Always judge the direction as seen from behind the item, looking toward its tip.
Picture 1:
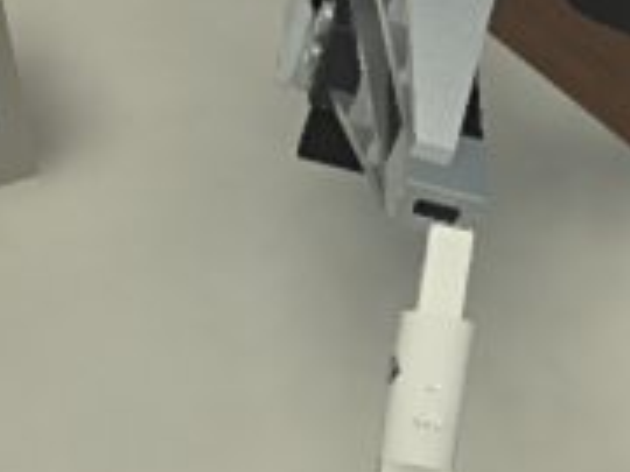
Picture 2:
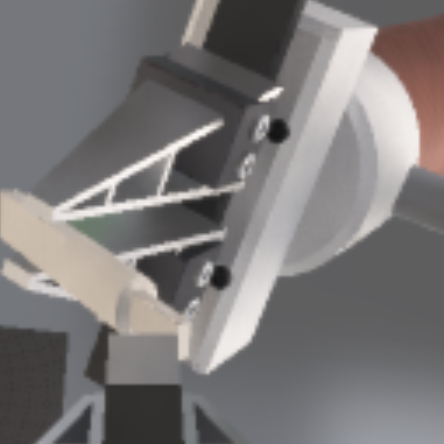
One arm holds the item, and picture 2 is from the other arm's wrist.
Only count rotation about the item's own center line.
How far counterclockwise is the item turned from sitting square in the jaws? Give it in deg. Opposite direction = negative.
-11
